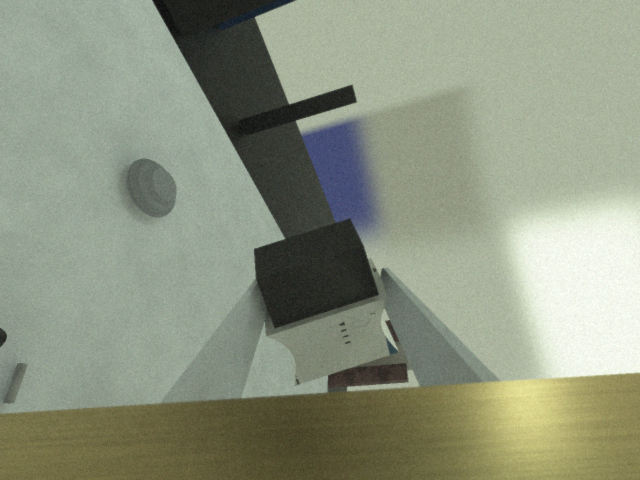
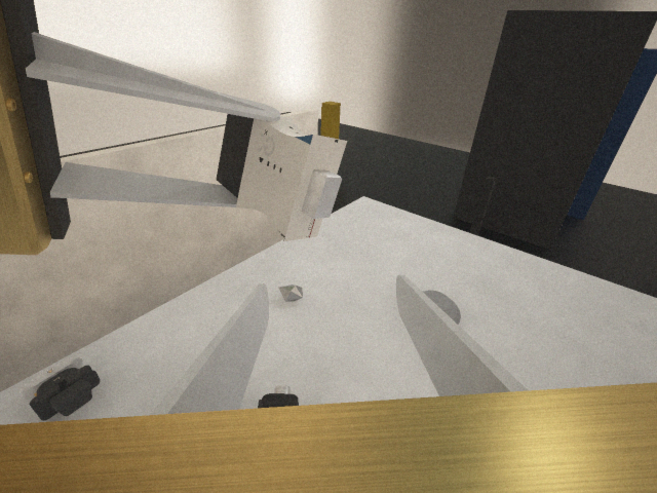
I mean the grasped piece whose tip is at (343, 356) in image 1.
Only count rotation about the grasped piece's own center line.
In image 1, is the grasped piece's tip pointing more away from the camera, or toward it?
away

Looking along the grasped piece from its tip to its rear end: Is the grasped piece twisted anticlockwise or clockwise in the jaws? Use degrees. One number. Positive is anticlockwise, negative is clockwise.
-9
